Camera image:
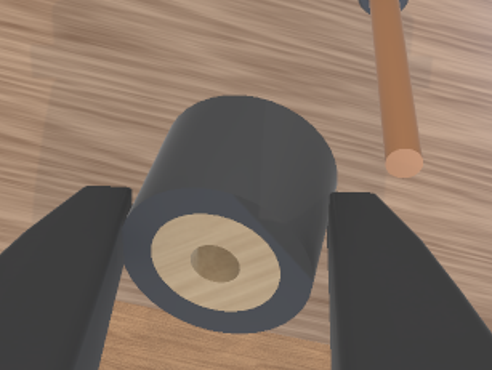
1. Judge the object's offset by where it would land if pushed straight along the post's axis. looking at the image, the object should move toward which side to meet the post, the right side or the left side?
the right side

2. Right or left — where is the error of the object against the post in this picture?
Left

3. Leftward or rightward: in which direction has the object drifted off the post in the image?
Leftward

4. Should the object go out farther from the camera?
Yes

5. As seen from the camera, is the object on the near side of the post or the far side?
near

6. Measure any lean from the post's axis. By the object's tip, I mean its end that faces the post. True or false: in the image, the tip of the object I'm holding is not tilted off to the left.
True
